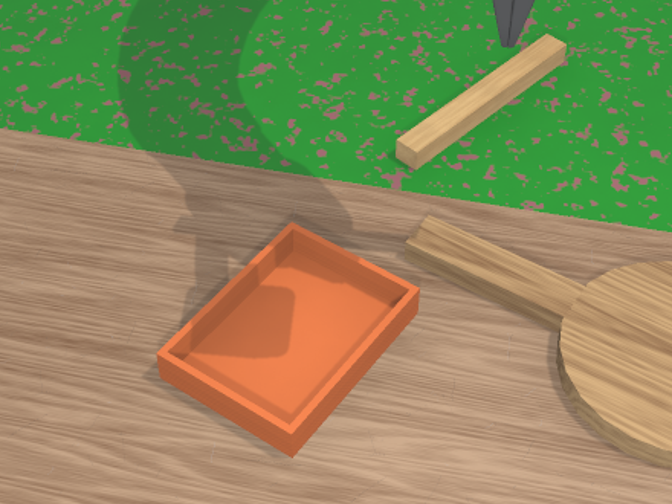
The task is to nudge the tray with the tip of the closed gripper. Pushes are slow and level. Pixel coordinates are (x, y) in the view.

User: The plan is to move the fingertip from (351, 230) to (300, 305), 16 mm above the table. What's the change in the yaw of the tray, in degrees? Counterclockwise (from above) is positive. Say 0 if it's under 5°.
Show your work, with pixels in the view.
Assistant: In the view, it goes mostly down.
The center of mass is at (292, 337). Projected to the push's height, it's at (291, 325).
The push's line passes through the center of mass.
Pushing down, through the center of mass, slides it with almost no turn.
Answer: 0
